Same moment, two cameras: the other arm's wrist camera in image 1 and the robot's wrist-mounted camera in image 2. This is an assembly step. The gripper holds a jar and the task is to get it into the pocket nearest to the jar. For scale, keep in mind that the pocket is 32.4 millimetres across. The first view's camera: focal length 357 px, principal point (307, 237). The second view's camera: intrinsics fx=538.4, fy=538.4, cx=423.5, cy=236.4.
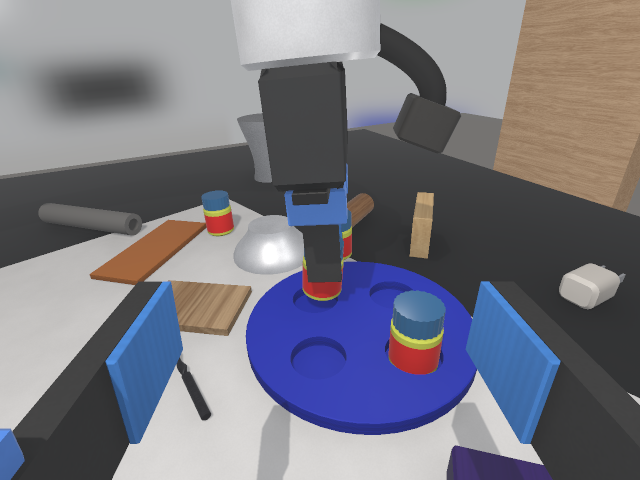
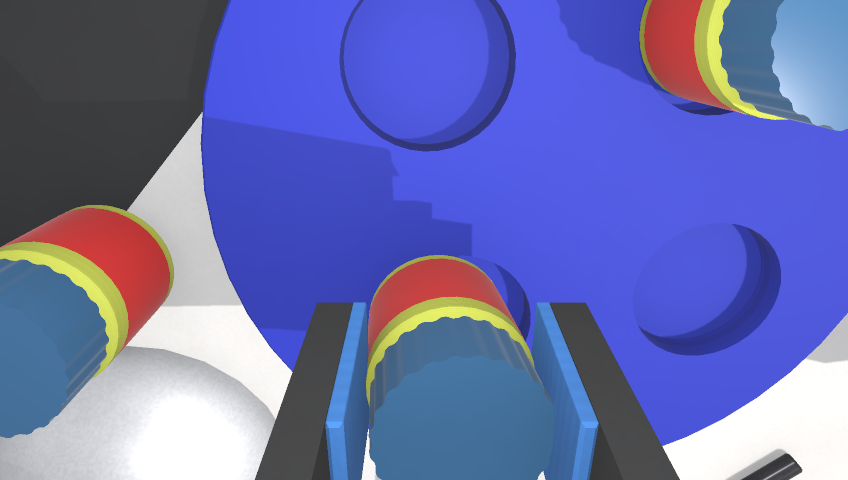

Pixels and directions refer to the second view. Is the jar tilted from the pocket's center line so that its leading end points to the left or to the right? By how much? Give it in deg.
left, 3°
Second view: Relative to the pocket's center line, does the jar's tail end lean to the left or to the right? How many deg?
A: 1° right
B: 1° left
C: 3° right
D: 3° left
C
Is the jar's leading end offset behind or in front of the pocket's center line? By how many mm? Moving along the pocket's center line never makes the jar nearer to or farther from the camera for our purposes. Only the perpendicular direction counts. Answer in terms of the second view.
in front, 4.9 mm
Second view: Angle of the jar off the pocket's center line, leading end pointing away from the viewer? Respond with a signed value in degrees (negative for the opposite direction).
4
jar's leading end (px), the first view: (321, 289)
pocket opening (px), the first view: (315, 298)
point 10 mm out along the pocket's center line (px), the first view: (314, 286)
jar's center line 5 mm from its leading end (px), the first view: (322, 284)
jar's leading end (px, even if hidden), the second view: (435, 314)
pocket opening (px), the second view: (457, 323)
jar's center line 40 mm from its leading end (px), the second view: (463, 436)
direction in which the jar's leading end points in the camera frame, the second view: [-0.08, -0.29, 0.95]
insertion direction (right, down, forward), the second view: [-0.03, -0.36, 0.93]
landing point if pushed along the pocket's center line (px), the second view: (434, 306)
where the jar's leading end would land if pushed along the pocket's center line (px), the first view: (321, 293)
